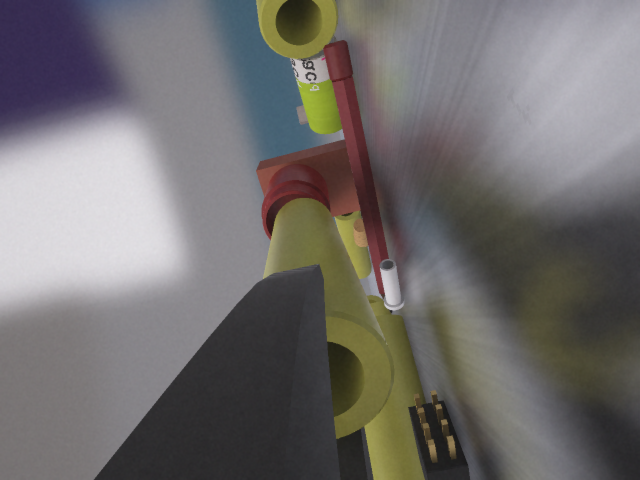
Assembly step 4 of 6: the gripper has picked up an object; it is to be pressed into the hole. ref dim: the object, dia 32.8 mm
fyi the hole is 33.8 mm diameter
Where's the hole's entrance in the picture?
(295, 221)

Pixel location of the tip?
(304, 227)

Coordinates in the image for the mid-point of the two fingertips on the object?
(319, 334)

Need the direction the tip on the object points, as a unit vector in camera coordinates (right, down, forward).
[-0.06, -0.27, 0.96]

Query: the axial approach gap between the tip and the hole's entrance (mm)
11.4 mm

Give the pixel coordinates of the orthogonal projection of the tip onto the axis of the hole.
(294, 229)

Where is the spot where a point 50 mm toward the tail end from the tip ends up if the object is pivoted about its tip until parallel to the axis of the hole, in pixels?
(302, 273)

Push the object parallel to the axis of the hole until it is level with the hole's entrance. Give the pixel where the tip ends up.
(304, 219)

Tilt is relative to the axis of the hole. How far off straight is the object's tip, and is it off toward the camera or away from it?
10°, away from the camera

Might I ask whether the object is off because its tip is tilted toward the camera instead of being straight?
No

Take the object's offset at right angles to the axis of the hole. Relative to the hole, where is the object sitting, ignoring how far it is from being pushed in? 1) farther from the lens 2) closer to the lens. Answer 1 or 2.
2

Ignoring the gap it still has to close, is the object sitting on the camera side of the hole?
Yes

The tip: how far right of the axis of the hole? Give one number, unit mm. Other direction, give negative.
5.1

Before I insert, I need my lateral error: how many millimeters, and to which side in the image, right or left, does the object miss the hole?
5.1 mm, right

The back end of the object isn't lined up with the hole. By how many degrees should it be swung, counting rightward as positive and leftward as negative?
-2°

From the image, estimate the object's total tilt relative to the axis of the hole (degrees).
10°
